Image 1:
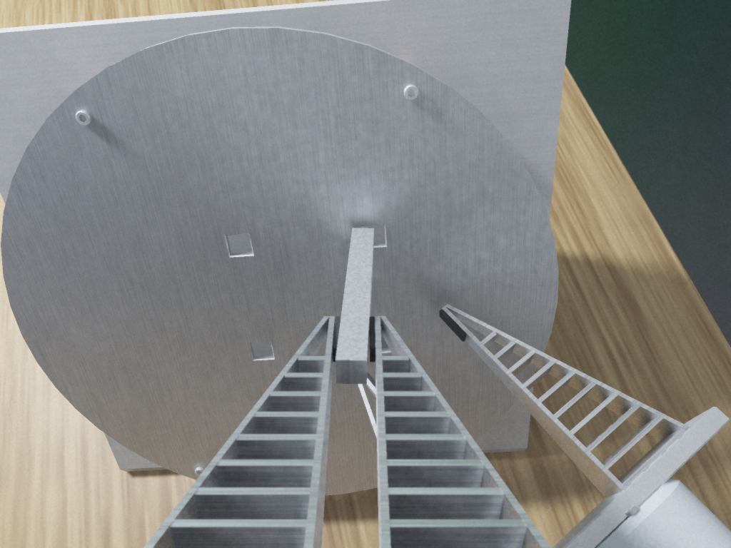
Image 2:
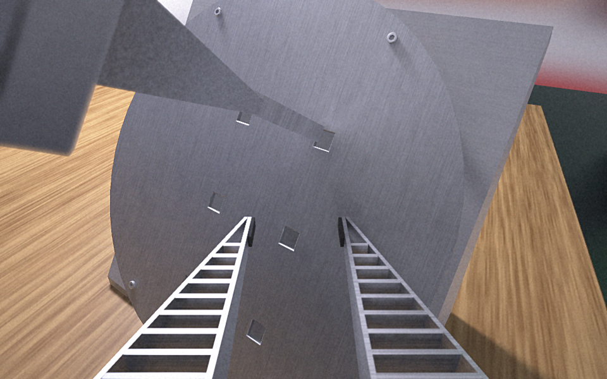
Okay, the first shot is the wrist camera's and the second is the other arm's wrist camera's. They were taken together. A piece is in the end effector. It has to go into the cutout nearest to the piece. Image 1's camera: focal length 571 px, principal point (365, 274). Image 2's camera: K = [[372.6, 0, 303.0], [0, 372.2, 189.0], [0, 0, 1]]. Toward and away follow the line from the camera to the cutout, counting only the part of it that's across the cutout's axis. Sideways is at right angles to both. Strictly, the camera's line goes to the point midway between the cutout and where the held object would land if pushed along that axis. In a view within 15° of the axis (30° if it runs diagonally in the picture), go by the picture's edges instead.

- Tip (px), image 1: (363, 237)
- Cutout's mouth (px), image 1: (373, 236)
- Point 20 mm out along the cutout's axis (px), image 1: (373, 263)
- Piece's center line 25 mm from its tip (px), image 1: (360, 273)
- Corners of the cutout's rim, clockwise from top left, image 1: (360, 226), (384, 225), (385, 245), (362, 247)
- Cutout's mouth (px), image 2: (323, 139)
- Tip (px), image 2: (314, 131)
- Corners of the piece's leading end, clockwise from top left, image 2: (311, 121), (324, 126), (317, 142), (304, 136)
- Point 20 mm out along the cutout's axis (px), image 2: (303, 130)
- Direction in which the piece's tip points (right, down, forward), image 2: [0.50, 0.09, 0.86]
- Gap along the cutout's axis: 4.3 mm
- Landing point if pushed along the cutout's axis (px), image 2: (318, 133)
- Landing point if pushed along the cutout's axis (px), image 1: (363, 232)

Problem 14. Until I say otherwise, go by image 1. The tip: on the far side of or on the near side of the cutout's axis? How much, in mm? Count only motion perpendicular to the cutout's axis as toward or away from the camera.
1.7 mm to the near side

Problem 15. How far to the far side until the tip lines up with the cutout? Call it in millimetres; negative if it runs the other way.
1.7

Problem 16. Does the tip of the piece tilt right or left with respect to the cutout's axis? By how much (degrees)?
2° right

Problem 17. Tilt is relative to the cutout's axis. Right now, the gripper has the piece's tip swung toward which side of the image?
Right

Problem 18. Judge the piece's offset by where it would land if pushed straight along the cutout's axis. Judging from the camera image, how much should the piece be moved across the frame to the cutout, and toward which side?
3.7 mm toward the right

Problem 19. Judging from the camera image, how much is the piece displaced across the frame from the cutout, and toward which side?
3.7 mm toward the left

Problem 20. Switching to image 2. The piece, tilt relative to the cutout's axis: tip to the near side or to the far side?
Near side

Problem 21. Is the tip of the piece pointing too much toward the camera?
Yes
